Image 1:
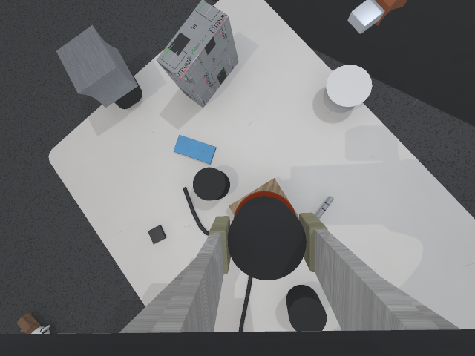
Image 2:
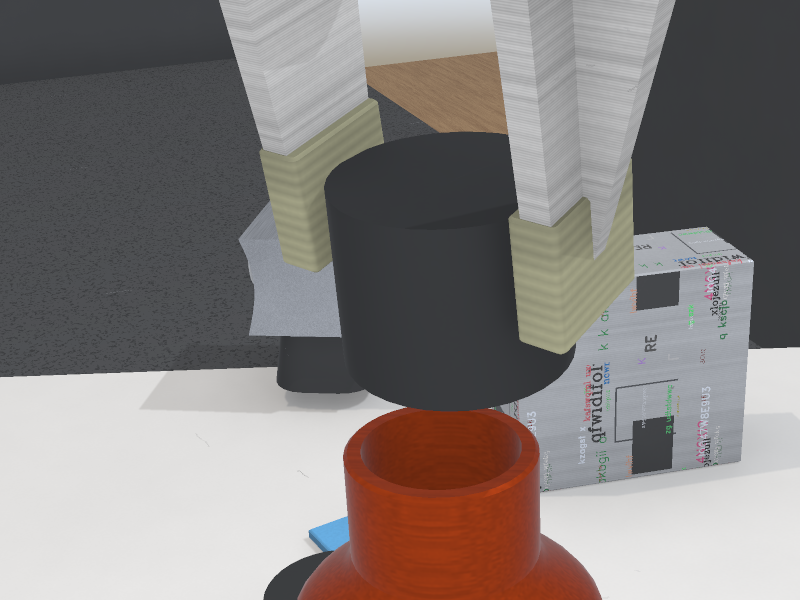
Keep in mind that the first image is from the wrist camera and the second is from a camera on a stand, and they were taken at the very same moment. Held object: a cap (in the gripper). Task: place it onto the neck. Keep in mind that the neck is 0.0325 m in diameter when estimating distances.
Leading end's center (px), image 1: (264, 225)
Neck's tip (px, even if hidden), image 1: (264, 229)
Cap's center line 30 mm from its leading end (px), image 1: (266, 241)
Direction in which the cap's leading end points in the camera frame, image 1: [0.09, -0.03, 1.00]
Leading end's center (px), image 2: (459, 347)
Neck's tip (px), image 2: (440, 447)
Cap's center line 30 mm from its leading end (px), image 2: (448, 177)
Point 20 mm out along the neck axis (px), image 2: (436, 337)
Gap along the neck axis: 16.2 mm
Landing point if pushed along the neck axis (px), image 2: (462, 435)
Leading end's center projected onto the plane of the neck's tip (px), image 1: (264, 222)

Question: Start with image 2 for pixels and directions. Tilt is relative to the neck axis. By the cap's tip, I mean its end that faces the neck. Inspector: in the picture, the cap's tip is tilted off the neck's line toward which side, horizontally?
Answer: Right

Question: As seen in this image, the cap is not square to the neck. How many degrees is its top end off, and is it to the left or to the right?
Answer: 2 degrees, to the left

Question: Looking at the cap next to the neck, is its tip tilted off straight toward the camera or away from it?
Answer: Its tip is tilted off away from the camera.

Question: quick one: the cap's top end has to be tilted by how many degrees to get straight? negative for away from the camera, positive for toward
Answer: -6°

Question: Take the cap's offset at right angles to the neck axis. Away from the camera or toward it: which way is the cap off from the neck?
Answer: away

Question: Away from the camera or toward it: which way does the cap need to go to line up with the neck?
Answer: toward

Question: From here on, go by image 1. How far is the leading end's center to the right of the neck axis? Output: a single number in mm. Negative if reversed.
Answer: 0.5

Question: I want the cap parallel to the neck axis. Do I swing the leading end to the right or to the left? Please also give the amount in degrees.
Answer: Right, 2 deg
